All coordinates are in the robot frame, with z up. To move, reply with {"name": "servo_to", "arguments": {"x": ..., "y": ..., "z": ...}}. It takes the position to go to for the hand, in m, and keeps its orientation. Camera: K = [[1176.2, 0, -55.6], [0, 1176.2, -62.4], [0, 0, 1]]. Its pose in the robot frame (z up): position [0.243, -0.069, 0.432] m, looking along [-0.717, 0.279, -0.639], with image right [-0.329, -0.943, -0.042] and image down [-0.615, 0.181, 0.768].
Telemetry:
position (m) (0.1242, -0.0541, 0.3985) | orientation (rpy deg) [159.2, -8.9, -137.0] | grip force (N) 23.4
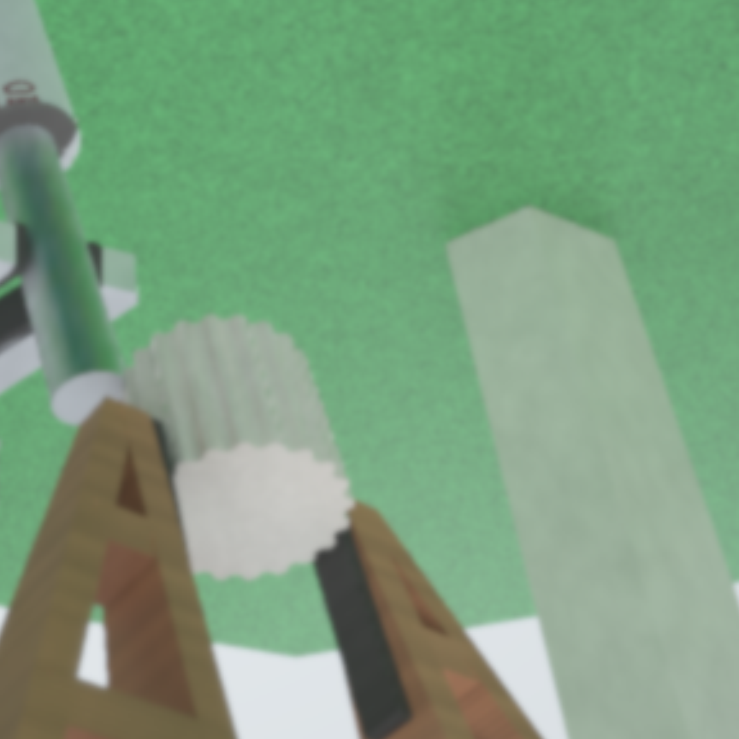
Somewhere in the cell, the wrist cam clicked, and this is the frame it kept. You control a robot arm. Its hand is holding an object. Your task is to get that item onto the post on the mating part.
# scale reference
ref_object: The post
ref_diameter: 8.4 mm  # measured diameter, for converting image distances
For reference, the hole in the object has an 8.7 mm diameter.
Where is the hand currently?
(0.1242, -0.0541, 0.3985)

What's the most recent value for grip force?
23.4 N

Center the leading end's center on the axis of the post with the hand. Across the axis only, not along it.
{"name": "servo_to", "arguments": {"x": 0.1264, "y": -0.0423, "z": 0.4013}}

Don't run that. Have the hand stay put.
{"name": "servo_to", "arguments": {"x": 0.1242, "y": -0.0541, "z": 0.3985}}
